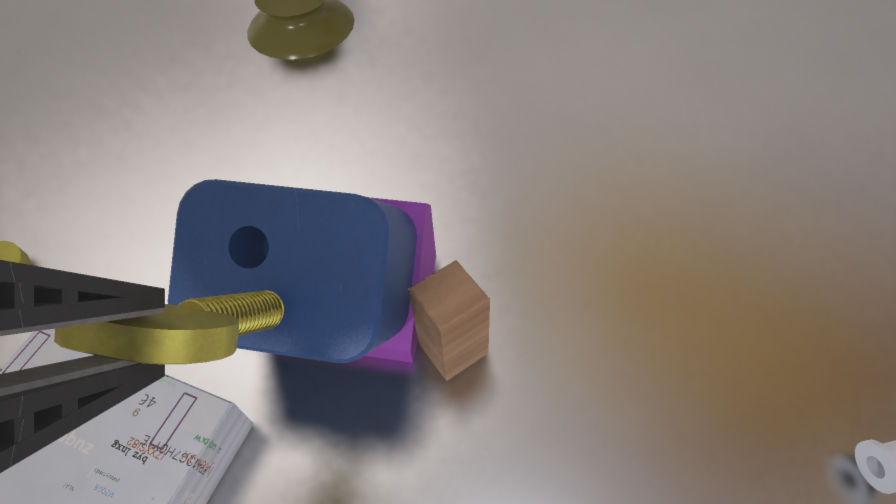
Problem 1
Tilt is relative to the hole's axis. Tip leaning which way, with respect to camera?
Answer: Toward the camera.
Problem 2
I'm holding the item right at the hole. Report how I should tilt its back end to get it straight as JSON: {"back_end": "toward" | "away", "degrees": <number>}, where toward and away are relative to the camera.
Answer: {"back_end": "toward", "degrees": 7.1}
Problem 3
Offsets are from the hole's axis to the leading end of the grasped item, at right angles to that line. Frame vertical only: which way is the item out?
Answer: Toward the bottom
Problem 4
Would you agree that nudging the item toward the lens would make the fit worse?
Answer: Yes
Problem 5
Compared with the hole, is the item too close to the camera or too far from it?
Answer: Too close
